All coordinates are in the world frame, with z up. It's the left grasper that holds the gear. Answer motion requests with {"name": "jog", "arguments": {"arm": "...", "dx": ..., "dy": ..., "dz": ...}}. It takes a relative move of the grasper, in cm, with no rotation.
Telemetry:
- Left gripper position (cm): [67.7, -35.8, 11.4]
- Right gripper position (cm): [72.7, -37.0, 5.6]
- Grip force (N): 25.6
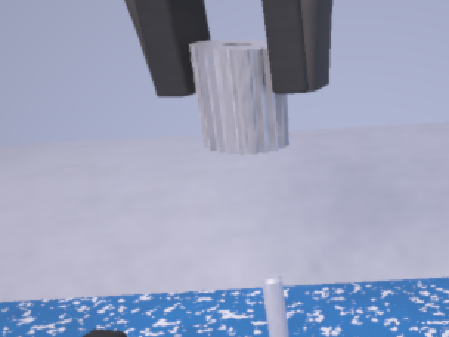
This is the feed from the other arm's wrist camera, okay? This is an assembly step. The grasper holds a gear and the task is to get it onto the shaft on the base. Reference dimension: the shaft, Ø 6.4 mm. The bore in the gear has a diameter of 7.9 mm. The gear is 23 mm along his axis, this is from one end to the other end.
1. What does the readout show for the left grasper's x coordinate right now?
67.7
